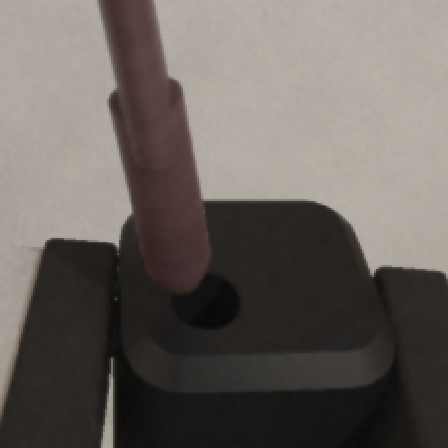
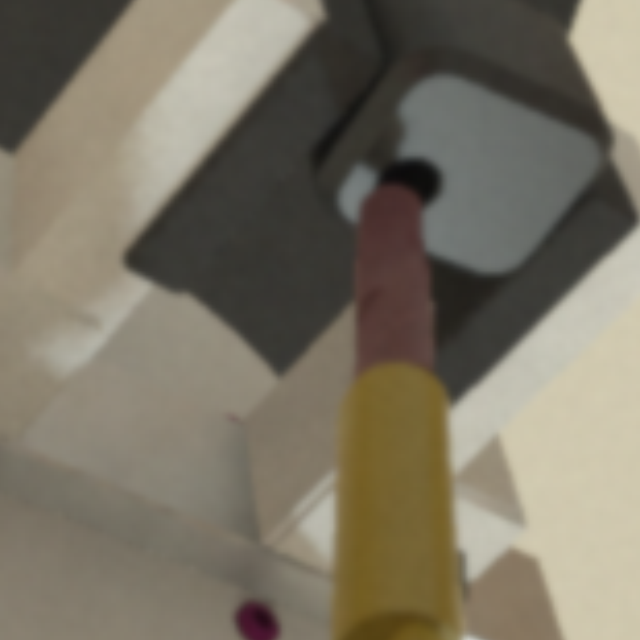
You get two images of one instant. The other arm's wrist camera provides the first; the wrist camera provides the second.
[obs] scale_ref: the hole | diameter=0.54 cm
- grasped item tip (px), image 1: [182, 278]
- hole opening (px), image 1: [205, 297]
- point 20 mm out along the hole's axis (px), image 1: [234, 92]
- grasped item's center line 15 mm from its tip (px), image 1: [150, 120]
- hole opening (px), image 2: [408, 186]
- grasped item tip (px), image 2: [389, 200]
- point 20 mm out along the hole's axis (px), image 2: [459, 354]
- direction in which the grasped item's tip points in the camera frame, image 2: [0.03, -0.45, 0.89]
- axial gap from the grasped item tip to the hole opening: 3 mm
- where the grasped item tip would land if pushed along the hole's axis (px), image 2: [384, 180]
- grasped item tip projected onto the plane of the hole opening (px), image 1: [179, 302]
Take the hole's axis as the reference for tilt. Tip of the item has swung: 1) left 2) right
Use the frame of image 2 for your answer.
2
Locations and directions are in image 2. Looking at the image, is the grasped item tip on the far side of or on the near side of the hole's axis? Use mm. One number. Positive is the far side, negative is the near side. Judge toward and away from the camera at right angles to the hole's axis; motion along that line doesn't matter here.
-1
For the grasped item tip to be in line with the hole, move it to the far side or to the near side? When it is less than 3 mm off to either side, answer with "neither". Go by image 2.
neither
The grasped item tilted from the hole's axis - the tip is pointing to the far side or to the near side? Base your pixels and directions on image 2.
far side
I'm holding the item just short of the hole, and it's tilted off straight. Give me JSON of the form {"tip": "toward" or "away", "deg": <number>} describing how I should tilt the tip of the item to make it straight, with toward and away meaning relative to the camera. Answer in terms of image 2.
{"tip": "toward", "deg": 11.4}
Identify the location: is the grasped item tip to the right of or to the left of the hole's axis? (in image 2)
left
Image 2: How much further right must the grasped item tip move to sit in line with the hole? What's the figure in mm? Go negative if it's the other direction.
2
